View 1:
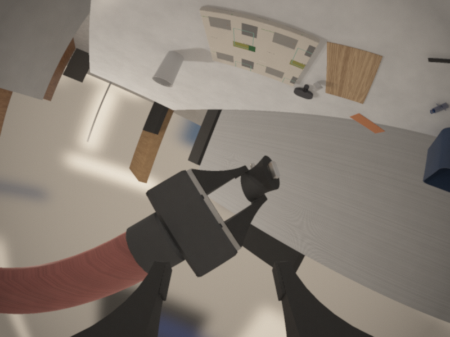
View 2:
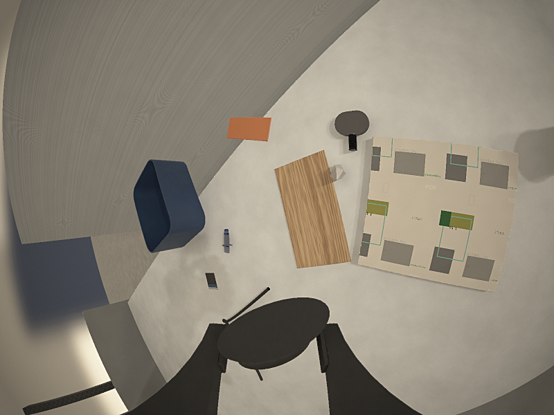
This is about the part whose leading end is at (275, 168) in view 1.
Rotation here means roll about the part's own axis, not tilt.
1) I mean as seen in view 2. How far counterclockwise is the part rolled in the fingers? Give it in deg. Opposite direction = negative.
22

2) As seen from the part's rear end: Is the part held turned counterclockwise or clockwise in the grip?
counterclockwise
